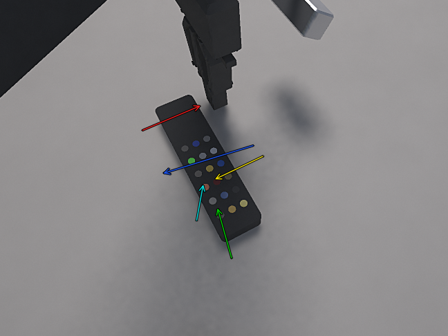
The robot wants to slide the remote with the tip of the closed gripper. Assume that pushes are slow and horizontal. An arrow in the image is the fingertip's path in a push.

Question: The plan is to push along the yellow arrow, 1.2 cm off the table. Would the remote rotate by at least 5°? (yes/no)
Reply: yes
